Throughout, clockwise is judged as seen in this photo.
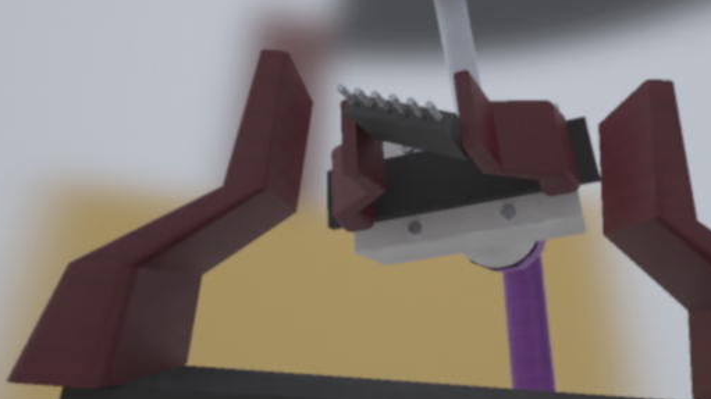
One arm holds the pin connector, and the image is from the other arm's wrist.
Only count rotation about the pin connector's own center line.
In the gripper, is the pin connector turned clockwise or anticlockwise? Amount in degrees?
25 deg clockwise
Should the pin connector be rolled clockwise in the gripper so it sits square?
no
